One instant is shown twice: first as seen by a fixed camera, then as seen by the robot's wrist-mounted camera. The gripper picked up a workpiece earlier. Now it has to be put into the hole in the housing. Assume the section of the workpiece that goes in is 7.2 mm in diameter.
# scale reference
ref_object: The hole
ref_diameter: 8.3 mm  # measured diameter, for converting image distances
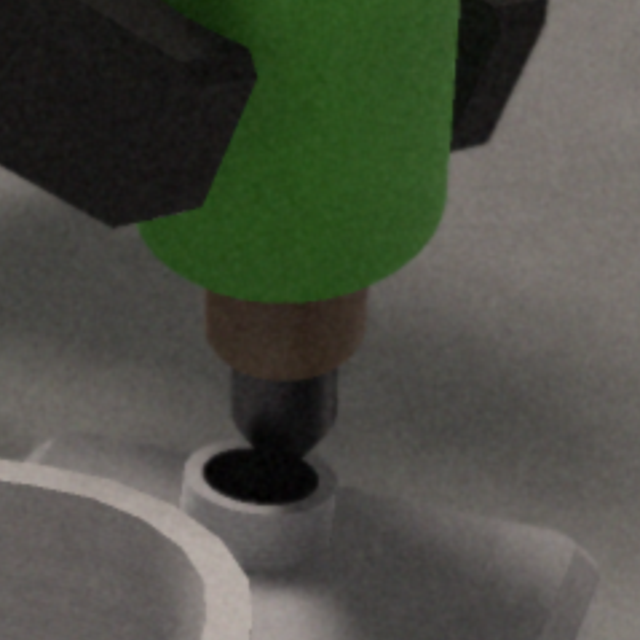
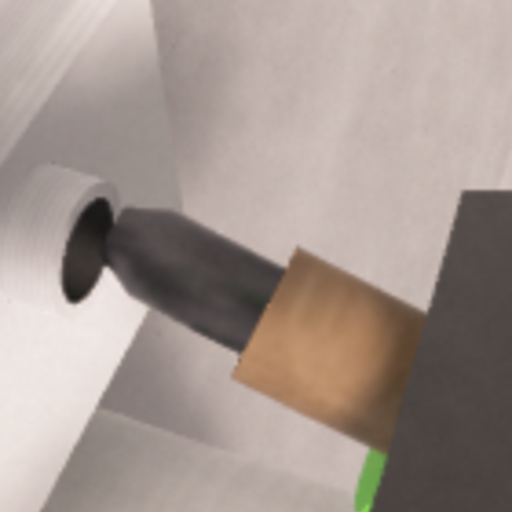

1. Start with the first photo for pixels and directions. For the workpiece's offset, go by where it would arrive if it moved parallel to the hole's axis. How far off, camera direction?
1.8 mm too far from the camera.
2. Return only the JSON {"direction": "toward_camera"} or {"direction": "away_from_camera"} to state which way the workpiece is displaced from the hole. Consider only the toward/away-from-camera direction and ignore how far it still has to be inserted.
{"direction": "away_from_camera"}
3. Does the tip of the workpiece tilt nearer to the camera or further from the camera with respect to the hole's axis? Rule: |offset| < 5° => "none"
Further
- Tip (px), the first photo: (283, 442)
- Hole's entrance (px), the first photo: (260, 475)
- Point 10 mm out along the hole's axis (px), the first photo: (274, 352)
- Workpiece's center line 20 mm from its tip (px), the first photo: (286, 243)
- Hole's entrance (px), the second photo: (88, 251)
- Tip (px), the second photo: (112, 231)
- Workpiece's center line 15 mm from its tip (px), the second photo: (295, 328)
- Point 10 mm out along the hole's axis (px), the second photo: (210, 290)
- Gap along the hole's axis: 2.0 mm
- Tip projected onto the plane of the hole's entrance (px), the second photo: (89, 224)
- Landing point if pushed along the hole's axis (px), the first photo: (281, 465)
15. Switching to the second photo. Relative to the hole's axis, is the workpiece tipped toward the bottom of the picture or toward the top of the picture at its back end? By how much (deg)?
11° down
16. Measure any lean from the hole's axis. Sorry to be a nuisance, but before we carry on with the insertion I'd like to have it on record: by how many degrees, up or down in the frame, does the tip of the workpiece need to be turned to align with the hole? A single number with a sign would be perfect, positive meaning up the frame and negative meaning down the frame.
-11°
